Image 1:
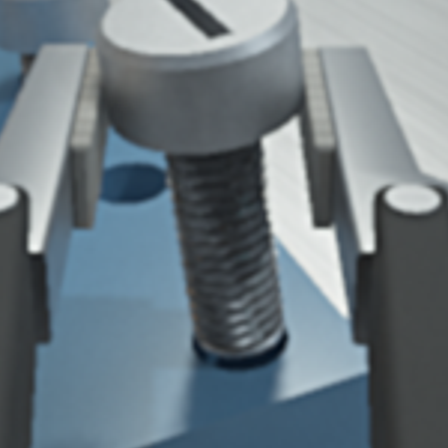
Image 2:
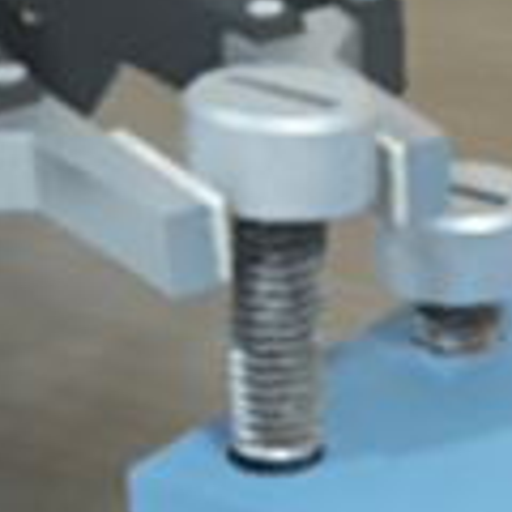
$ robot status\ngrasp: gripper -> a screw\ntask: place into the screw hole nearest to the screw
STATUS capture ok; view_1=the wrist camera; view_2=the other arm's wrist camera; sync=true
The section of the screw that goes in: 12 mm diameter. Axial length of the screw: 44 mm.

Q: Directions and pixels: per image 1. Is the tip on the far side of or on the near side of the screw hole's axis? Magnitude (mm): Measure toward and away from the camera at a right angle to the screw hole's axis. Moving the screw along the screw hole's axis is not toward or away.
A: 0.0 mm

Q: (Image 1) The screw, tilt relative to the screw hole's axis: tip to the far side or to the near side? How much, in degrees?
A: 0 degrees

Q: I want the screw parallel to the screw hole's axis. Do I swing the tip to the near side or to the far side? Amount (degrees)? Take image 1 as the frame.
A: 0 degrees

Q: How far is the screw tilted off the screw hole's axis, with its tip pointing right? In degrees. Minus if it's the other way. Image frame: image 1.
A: 4

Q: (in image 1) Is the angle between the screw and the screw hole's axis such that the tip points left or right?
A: right
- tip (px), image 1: (239, 328)
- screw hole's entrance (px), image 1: (239, 338)
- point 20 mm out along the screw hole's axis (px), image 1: (232, 205)
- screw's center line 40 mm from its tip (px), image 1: (198, 43)
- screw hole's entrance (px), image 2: (275, 453)
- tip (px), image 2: (275, 441)
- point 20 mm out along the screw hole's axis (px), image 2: (268, 304)
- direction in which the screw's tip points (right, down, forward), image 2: [-0.07, 0.84, 0.54]
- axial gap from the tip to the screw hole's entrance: 1.7 mm
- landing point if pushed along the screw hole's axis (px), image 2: (275, 453)
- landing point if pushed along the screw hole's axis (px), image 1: (239, 338)
